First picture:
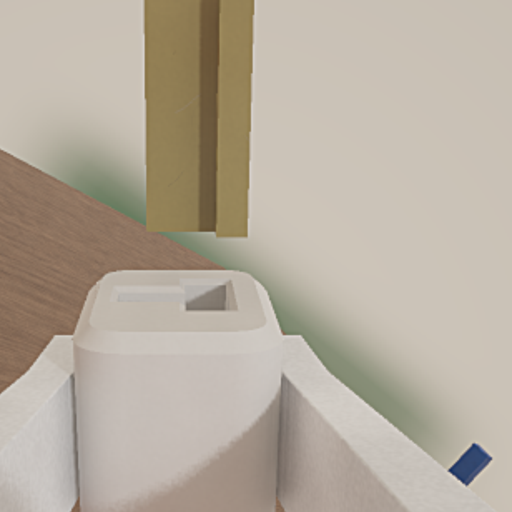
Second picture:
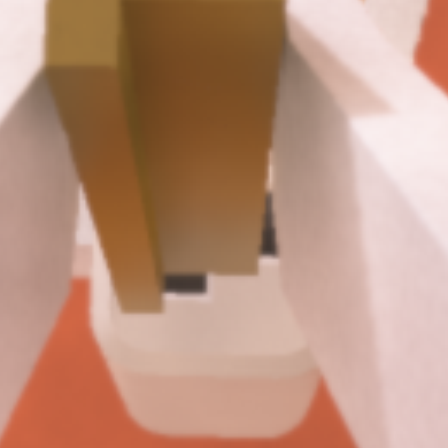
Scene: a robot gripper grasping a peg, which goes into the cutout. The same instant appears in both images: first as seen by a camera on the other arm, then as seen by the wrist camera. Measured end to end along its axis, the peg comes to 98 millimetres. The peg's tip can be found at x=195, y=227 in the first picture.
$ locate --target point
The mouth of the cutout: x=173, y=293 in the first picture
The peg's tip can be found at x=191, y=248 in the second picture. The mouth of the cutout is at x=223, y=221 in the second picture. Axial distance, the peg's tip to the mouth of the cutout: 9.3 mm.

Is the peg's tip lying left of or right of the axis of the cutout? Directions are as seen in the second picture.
left
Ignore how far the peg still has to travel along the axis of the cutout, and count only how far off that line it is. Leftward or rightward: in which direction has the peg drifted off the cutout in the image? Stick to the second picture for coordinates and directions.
Leftward
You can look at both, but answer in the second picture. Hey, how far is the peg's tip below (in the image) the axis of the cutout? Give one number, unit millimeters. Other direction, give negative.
5.0
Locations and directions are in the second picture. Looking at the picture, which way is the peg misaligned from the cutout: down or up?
Down
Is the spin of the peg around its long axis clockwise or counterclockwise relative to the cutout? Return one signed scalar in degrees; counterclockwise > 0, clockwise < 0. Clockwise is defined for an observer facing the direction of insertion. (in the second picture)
0
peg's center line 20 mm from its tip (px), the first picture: x=196, y=93
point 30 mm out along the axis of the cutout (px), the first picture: x=172, y=89
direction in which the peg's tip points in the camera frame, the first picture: [0.00, 0.93, 0.37]
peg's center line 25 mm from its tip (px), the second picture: x=187, y=200
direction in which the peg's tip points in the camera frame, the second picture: [0.05, 0.27, 0.96]
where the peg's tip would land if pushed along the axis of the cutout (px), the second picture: x=192, y=263
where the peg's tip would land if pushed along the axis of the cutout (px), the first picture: x=195, y=285
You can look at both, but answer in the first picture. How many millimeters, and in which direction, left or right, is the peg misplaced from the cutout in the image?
3.5 mm, right
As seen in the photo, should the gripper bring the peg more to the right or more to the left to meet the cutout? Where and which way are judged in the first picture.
It should bring it more to the left.
